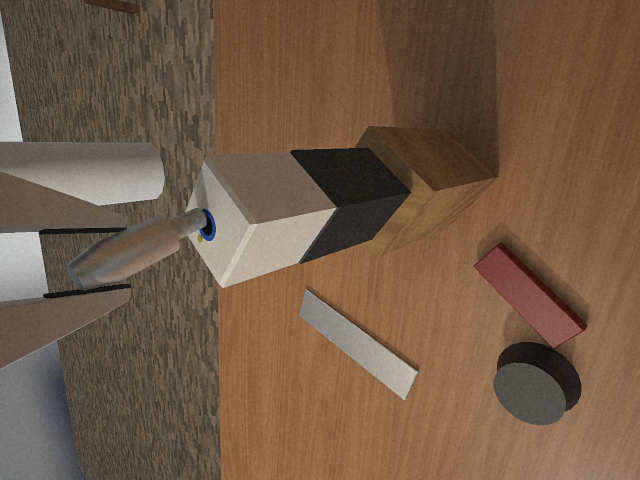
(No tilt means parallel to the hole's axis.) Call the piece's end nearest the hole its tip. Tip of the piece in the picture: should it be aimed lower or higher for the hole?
lower
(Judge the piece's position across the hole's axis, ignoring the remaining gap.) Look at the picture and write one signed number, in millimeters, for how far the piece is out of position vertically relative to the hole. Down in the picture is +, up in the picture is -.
-2.6 mm
